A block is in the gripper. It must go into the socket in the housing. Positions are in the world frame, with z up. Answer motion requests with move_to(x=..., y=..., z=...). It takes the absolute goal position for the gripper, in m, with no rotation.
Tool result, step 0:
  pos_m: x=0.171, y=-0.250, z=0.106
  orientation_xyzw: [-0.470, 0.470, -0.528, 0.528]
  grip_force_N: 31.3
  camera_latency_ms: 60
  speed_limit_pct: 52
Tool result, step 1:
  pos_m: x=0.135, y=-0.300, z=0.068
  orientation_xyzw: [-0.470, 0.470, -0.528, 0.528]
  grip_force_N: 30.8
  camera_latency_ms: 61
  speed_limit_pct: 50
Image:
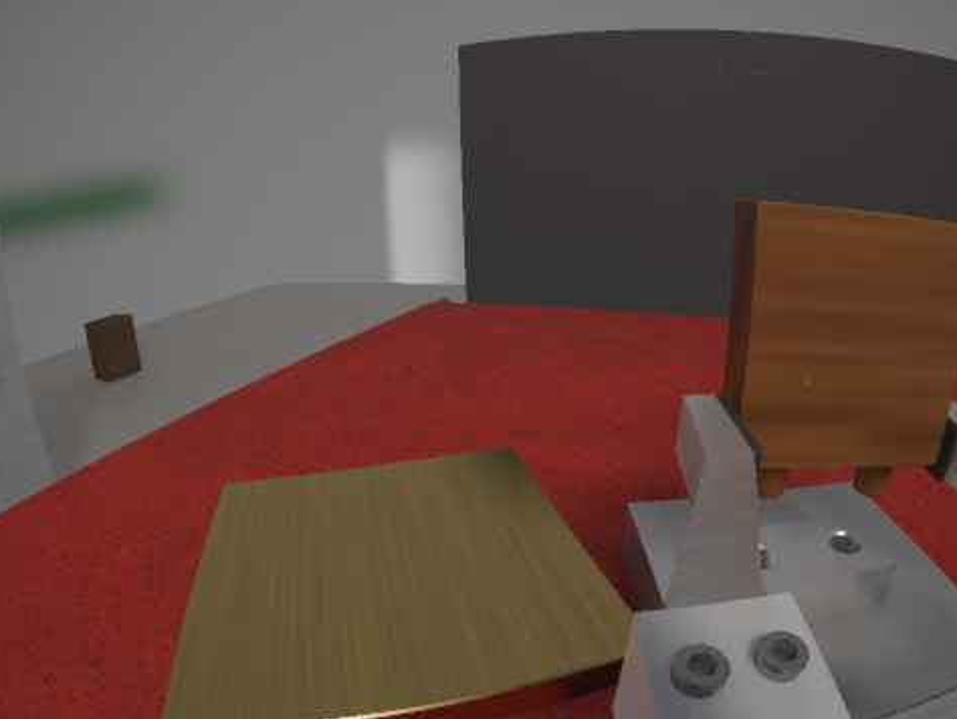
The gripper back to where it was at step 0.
move_to(x=0.171, y=-0.250, z=0.106)
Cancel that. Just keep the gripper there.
move_to(x=0.135, y=-0.300, z=0.068)
